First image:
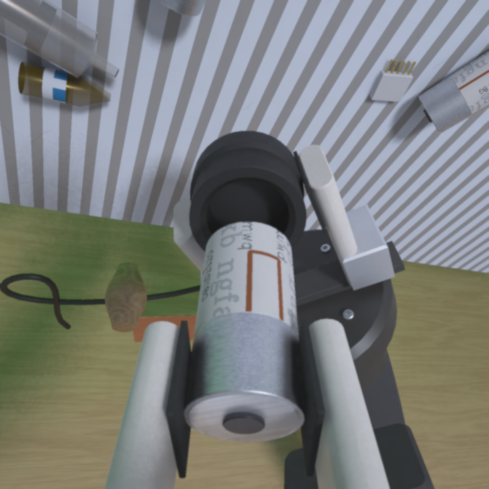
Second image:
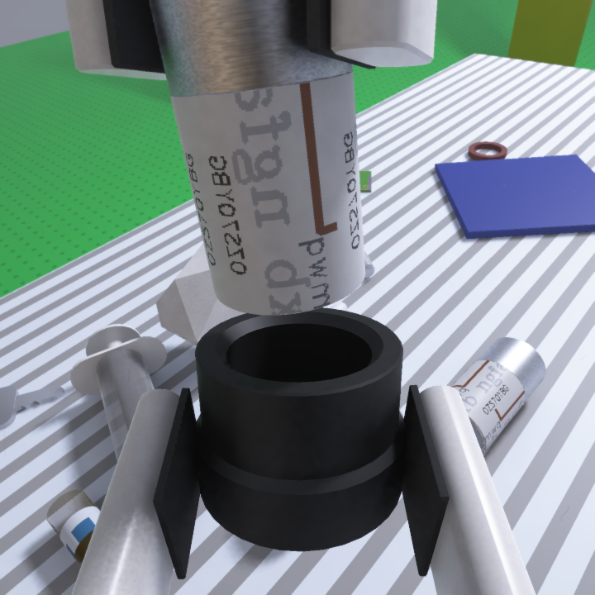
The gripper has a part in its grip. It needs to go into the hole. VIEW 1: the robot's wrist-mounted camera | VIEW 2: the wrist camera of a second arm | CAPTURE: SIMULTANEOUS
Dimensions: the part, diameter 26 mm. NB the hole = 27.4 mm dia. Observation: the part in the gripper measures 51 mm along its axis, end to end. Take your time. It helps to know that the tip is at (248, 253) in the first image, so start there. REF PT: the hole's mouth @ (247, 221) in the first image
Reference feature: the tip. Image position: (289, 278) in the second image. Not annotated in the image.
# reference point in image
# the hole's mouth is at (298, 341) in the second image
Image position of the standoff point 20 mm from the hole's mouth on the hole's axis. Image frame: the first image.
(249, 257)

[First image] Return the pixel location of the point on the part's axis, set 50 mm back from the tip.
(243, 420)

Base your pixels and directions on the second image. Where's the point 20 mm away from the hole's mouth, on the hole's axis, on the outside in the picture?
(297, 236)

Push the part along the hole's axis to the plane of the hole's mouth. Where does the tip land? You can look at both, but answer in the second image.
(291, 348)

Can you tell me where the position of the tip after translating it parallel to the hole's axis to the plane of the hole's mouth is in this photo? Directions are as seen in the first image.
(247, 230)

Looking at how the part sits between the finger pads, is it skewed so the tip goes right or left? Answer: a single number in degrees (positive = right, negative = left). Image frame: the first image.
+2

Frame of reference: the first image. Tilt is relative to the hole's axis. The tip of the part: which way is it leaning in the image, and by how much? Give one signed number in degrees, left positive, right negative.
-2°

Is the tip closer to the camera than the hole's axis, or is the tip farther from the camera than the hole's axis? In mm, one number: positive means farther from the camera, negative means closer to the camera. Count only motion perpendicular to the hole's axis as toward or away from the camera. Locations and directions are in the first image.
+3.4

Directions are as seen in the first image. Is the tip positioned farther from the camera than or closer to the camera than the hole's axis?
farther

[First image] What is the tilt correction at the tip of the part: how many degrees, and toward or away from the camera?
10° away from the camera

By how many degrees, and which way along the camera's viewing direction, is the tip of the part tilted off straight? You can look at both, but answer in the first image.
10° toward the camera

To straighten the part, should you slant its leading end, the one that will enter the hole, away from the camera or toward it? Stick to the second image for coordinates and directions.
toward

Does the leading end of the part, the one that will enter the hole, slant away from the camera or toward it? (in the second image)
away

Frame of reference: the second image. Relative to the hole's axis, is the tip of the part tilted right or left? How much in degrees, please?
right, 6 deg

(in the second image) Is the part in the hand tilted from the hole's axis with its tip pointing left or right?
right
